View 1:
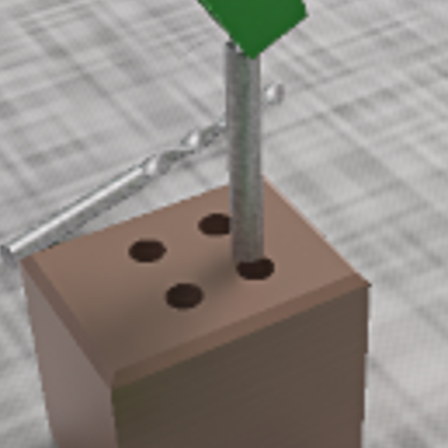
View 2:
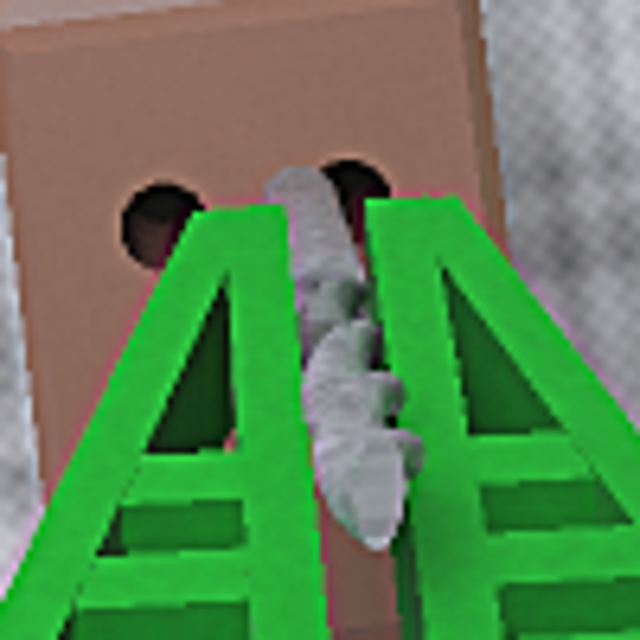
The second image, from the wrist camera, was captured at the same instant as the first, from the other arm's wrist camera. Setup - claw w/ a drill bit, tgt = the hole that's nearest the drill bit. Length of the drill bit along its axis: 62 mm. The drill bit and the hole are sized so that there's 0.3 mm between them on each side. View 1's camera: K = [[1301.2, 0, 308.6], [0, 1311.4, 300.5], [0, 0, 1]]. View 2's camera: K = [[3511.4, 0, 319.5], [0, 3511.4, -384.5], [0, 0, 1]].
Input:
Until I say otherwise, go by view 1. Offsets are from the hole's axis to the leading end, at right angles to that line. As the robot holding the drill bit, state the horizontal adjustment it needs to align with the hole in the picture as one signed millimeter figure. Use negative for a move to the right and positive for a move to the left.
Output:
-1 mm
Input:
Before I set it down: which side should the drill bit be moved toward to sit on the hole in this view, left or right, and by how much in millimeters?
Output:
Right, 1 millimeter
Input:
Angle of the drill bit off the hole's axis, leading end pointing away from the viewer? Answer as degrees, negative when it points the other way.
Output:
0
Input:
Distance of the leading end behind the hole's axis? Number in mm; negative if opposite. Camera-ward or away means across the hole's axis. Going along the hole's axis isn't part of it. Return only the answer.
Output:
2
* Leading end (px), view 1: (248, 254)
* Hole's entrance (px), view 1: (255, 268)
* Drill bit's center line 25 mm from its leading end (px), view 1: (242, 67)
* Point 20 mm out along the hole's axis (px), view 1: (251, 122)
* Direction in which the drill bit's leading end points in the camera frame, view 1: [-0.01, 0.75, 0.67]
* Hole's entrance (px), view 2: (348, 203)
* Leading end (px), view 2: (298, 202)
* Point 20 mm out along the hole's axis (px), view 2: (373, 272)
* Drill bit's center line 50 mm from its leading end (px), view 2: (357, 414)
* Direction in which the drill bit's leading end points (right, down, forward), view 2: [-0.05, 0.01, 1.00]
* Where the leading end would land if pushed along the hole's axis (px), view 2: (298, 201)
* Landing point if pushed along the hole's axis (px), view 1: (248, 255)
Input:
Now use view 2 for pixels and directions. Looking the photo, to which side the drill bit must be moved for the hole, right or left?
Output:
Right
